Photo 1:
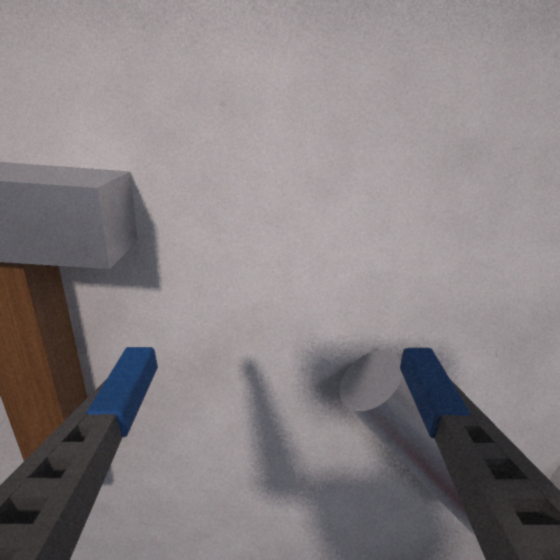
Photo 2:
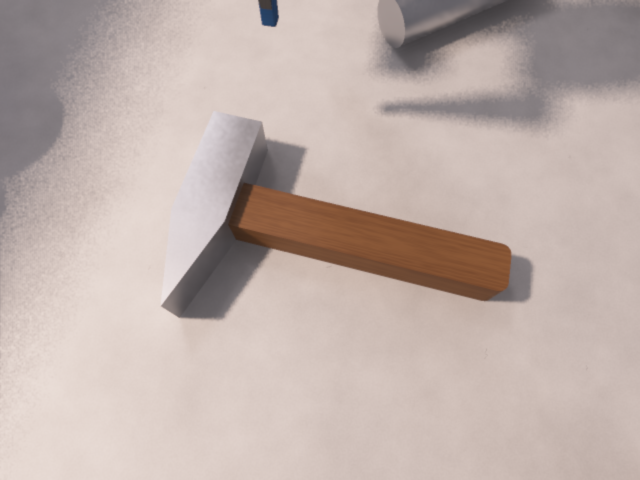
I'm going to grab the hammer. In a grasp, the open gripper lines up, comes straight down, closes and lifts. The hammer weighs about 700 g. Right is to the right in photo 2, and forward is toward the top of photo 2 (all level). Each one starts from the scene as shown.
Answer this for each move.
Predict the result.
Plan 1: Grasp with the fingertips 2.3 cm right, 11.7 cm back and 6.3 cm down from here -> It swings in the fingers, since they grip too far from its center of mass.
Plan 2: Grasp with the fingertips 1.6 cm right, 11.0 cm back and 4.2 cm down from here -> The fingers miss it, and close on air.
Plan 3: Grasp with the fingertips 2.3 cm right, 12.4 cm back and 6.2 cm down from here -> It swings in the fingers, since they grip too far from its center of mass.
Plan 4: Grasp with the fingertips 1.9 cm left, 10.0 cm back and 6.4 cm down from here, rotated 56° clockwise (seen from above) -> A finger hits the hammer on the way in.
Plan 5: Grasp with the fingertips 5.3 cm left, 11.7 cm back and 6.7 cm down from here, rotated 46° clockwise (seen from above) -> A finger hits the hammer on the way in.
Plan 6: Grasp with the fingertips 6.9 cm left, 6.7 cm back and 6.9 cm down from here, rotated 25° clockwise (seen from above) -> The fingers miss it, and close on air.
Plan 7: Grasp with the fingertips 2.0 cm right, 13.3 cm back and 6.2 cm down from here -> It swings in the fingers, since they grip too far from its center of mass.
